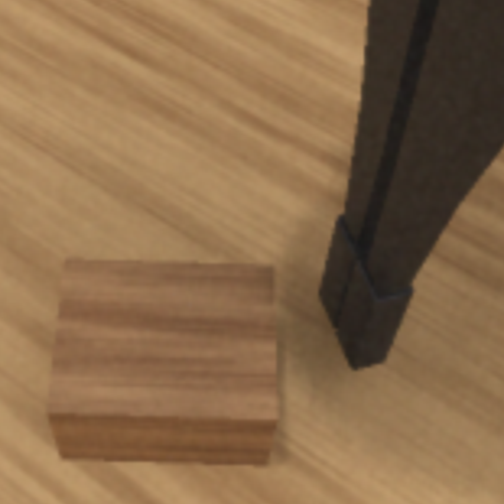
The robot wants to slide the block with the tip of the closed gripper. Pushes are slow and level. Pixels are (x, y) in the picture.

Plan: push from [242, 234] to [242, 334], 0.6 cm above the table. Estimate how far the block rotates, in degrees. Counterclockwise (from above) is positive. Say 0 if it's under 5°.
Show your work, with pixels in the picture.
In the picture, it goes mostly down.
The center of mass is at [166, 363]. Projected to the push's height, it's at [167, 375].
The push's line passes right of the center of mass.
Pushing down, right of the center of mass, turns it clockwise.
Answer: -28
